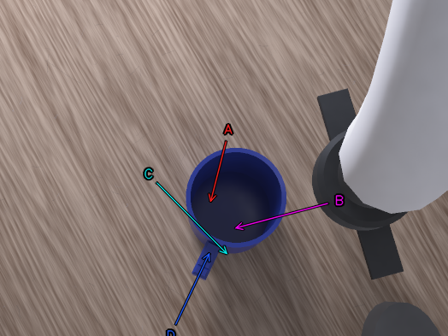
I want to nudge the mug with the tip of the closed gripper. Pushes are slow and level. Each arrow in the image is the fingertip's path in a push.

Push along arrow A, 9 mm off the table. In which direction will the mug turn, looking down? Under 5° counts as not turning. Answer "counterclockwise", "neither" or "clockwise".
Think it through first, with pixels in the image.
The push goes from (226, 141) to (210, 201).
In the image, it goes mostly down.
The center of mass is at (229, 212).
The push's line passes left of the center of mass.
Pushing down, left of the center of mass, turns it counterclockwise.
Answer: counterclockwise
